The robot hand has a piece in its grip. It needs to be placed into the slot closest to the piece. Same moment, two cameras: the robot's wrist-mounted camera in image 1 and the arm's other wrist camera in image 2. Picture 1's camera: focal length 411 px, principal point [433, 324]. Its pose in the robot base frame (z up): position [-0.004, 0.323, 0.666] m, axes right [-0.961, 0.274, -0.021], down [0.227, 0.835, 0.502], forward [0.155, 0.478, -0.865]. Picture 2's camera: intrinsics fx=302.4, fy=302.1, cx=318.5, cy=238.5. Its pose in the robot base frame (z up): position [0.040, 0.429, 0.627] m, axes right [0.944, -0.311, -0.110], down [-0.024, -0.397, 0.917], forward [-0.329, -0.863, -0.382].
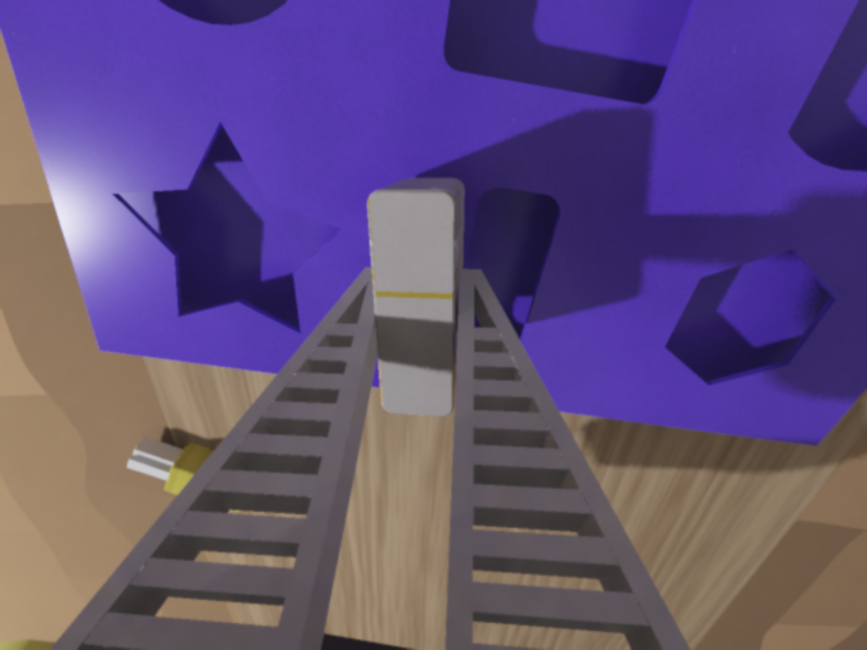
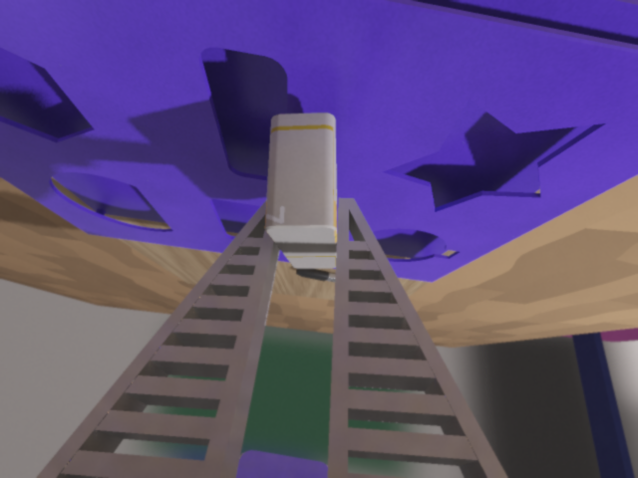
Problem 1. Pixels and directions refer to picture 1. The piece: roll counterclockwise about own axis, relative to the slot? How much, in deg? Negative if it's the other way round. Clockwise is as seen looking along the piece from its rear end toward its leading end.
10
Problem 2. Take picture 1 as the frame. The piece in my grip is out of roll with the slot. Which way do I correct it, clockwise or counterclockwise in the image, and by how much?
Clockwise, by 10°.
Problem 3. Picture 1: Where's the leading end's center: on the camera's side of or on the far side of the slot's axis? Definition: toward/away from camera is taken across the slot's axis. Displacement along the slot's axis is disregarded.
camera's side
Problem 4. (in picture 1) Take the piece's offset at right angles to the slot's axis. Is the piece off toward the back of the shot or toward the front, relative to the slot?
Toward the front
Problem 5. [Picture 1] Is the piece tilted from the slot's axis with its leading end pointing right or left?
right
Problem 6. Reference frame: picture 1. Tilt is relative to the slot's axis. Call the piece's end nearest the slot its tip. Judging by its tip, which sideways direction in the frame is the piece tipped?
Right
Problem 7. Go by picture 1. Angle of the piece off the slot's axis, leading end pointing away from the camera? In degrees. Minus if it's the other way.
7
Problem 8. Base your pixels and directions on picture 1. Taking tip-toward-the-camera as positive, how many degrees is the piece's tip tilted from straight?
-7 degrees
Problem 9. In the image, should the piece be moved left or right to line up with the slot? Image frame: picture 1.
Right
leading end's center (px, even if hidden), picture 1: [432, 273]
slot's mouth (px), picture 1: [499, 286]
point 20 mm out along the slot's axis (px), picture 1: [509, 324]
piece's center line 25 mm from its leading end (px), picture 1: [416, 310]
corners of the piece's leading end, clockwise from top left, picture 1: [400, 180], [462, 180], [459, 354], [406, 351]
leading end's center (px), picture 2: [310, 163]
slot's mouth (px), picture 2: [252, 132]
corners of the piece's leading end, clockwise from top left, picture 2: [271, 114], [333, 112], [335, 193], [296, 194]
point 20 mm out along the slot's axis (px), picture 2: [237, 190]
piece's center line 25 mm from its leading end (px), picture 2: [309, 243]
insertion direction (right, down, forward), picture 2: [0.11, -0.92, 0.38]
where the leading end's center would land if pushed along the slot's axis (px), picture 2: [312, 148]
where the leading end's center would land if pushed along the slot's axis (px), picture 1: [432, 265]
